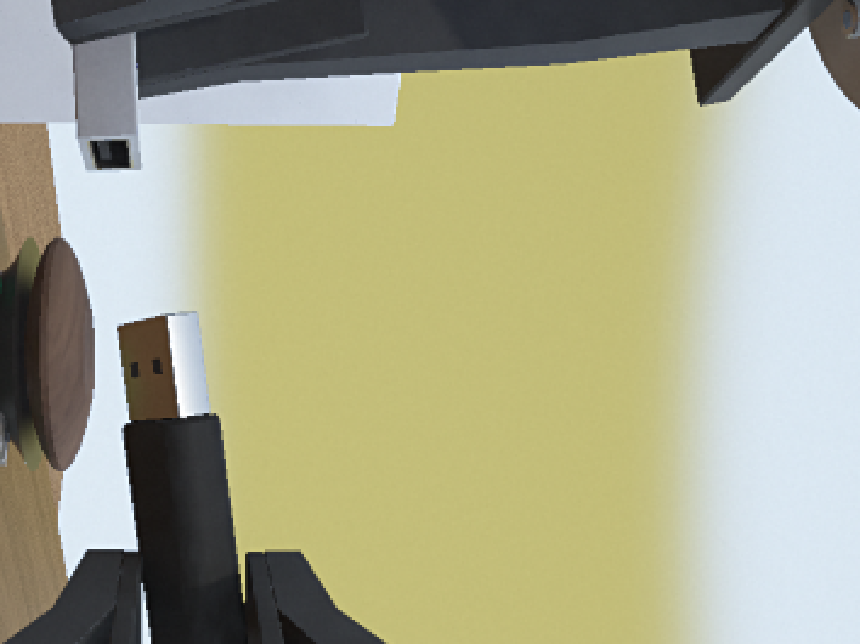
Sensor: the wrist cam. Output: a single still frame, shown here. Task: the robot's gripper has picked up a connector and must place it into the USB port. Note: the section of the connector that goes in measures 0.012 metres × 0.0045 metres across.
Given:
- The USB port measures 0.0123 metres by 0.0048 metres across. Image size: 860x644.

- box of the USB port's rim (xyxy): [89, 139, 131, 168]
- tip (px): [155, 318]
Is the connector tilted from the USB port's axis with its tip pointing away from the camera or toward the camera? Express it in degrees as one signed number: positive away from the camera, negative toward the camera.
-5
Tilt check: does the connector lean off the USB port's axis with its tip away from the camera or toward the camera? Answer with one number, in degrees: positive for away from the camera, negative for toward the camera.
-5
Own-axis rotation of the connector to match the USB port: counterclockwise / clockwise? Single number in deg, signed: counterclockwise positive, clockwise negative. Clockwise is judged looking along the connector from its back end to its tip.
31
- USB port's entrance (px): [111, 154]
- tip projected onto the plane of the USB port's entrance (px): [145, 113]
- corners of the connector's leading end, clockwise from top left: [115, 325], [165, 313], [198, 310], [147, 322]
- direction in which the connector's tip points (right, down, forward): [-0.13, -0.99, -0.09]
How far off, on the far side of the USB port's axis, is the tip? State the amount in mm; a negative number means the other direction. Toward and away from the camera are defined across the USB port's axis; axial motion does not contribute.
-15.5
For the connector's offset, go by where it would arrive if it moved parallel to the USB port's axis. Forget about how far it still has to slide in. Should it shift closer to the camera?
No
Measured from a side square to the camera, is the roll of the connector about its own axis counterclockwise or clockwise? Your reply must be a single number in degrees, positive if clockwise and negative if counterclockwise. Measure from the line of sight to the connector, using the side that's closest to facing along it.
31
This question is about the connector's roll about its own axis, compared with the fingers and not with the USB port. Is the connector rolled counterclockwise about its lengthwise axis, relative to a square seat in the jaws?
no
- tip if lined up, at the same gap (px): [120, 337]
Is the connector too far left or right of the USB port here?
right
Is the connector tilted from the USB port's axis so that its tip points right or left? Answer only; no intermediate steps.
left
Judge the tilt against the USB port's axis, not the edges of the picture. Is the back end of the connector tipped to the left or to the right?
right
